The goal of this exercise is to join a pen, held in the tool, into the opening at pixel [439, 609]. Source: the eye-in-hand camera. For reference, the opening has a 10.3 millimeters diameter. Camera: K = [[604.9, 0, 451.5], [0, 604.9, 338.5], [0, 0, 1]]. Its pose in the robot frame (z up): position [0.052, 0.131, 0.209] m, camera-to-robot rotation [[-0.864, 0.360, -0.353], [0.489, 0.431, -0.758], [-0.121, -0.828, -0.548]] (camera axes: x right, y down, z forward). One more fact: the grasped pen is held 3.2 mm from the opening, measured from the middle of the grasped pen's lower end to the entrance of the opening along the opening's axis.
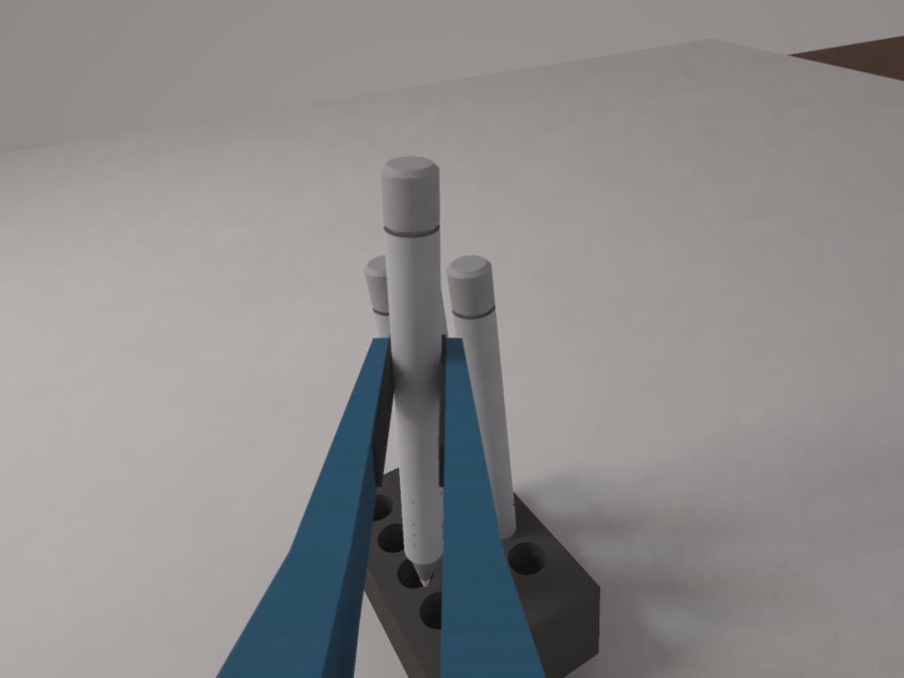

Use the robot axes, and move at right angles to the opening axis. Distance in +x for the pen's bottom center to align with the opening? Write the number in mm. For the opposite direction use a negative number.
0
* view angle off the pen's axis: 35 degrees
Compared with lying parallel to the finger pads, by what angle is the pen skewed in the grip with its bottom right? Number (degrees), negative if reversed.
0
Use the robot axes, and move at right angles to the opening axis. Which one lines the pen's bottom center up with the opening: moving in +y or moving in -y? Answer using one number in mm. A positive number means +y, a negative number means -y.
6
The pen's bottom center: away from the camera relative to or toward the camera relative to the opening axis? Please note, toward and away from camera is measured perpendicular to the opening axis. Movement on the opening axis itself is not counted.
away
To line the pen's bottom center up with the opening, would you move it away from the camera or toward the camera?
toward
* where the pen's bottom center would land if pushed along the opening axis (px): (427, 592)
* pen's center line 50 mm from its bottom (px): (420, 439)
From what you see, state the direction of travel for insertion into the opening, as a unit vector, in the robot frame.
[0.00, 0.00, -1.00]
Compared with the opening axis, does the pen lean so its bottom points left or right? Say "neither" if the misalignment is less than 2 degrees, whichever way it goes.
left
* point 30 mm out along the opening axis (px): (422, 533)
